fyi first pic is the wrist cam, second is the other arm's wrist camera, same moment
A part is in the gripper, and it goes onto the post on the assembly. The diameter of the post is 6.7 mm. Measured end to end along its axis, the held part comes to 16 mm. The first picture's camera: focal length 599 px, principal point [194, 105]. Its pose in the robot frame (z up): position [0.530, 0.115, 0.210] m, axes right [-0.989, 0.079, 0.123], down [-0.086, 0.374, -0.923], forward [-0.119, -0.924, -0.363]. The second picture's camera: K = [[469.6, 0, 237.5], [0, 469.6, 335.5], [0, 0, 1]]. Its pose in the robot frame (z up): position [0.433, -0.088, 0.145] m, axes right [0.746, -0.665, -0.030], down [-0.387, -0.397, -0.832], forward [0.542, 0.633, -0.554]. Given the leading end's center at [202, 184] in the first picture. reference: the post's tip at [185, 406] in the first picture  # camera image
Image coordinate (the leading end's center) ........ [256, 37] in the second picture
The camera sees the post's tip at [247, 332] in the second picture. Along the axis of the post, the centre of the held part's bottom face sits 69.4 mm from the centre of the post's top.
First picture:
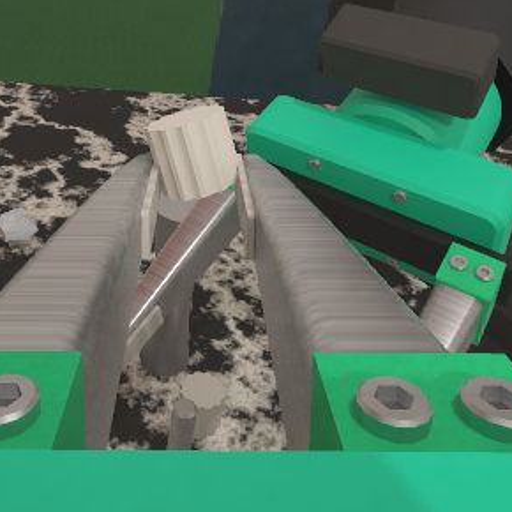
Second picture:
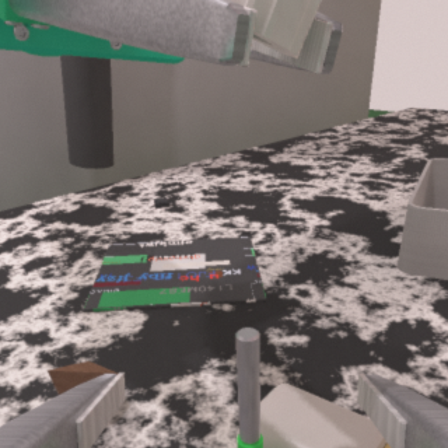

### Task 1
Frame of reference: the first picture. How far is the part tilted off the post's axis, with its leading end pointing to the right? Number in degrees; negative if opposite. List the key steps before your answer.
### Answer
Leading end at [202, 184]
10 mm back along its center line: [191, 144]
If it were straight, that would be at [208, 145]
The difference has a component of 17.6 px to the left
At about 4.4 px/mm, that's 17.6 / 4.4 = 4.0 mm
Its tail end leans asin(4.0 / 10) = 24° that way, so its leading end points to the right
Final answer: 24
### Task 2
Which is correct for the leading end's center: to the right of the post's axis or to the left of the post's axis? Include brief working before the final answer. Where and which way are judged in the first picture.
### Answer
Leading end at [202, 184], post at [185, 406]
Gap along the axis ≈ 69.4 mm
Pushed straight on, it lands at [170, 406]
Its miss has a component of 15.0 px to the left
Scale that way ≈ 3.65 px/mm
Offset = 15.0 / 3.65 = 4.1 mm
Final answer: Left
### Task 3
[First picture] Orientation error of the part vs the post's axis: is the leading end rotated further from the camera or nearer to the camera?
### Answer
Nearer
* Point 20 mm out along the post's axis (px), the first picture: [194, 350]
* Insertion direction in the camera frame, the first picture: [-0.12, 0.92, 0.36]
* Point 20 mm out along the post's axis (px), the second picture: [246, 267]
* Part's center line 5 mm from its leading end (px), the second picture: [266, 9]
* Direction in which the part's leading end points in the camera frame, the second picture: [-0.39, 0.81, 0.44]
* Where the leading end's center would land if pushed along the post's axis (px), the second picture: [258, 327]
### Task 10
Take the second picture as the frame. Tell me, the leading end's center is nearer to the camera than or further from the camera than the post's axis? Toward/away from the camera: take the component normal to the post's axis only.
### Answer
Further
